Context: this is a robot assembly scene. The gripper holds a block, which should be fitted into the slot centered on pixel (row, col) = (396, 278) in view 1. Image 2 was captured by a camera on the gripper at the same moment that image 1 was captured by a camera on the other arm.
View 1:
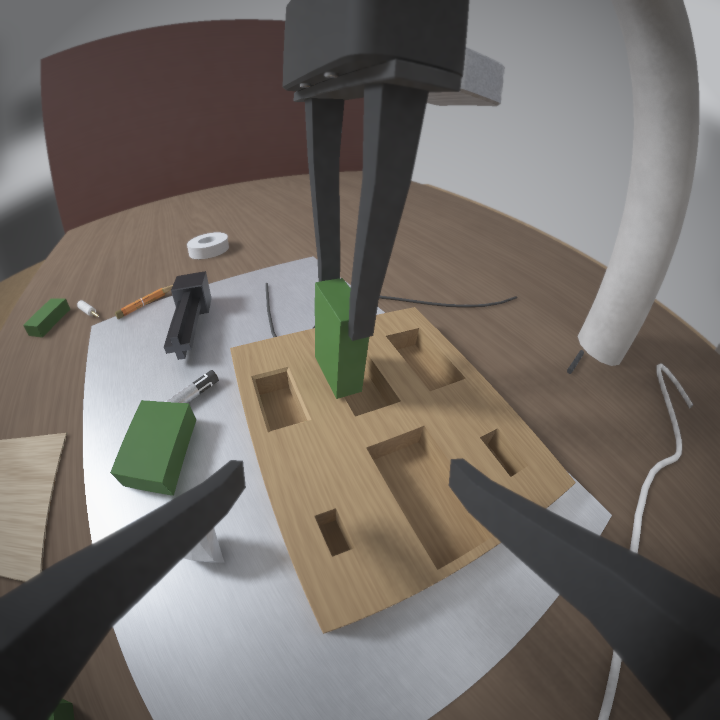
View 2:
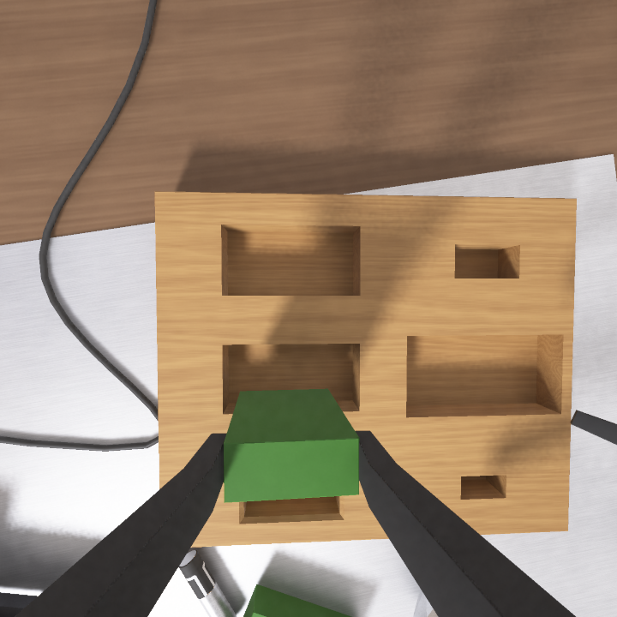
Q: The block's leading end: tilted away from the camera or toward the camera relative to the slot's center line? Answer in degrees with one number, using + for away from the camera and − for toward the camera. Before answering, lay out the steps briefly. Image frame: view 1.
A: If it were straight, the block would be seen about 46° from end-on
It's seen about 44° from end-on
Its rear end leans 46 - 44 = 2° toward the camera, so its leading end points away from the camera
Answer: 2

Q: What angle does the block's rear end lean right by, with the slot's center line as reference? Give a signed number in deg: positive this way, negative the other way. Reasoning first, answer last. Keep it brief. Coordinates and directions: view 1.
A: Leading end at [337, 373]
50 mm back along its center line: [340, 311]
If it were straight, that would be at [338, 310]
The difference has a component of 1.6 px right
At about 1.78 px/mm, that's 1.6 / 1.78 = 0.9 mm
Its rear end leans asin(0.9 / 50) = 1° that way, so its leading end points left
Answer: 1

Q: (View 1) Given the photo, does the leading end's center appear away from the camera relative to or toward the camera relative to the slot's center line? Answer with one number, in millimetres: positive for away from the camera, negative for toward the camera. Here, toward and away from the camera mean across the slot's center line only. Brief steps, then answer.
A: View 1: leading end at [337, 373], slot at [278, 396]
View 2: leading end at [284, 408], slot at [292, 493]
Let g be the gap along the axis, d the offset away from view 1's camera, and s the offset to the right in view 1
s ≈ 38.8 mm
In view 1 it looks 8.1 mm out along the axis: 0.67 g + 0.73 d - 0.1 s = 8.1
In view 2 it looks -2.1 mm across the axis (right is positive): -0.96 d + 0.29 s = -2.1
Solving: g = 2.7 mm, d = 13.9 mm
Answer: 13.9

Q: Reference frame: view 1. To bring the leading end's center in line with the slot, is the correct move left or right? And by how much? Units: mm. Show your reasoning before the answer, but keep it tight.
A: Leading end at [337, 373], slot at [278, 396]
Gap along the axis ≈ 2.7 mm
Pushed straight in, it lands at [337, 376]
Its miss has a component of 59.9 px right
Scale that way ≈ 1.54 px/mm
Offset = 59.9 / 1.54 = 38.9 mm
Answer: 38.9 mm left
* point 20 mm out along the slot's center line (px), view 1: [275, 374]
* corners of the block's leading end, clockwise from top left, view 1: [315, 357], [338, 351], [361, 391], [336, 399]
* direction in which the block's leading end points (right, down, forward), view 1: [-0.09, 0.72, 0.69]
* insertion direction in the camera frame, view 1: [-0.06, 0.75, 0.66]
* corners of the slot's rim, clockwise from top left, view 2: [243, 471], [340, 468], [340, 515], [243, 519]
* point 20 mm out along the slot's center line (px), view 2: [293, 520]
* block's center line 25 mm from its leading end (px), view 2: [287, 428]
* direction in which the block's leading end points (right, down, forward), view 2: [-0.10, -0.03, 0.99]
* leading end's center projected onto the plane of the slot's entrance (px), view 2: [284, 406]
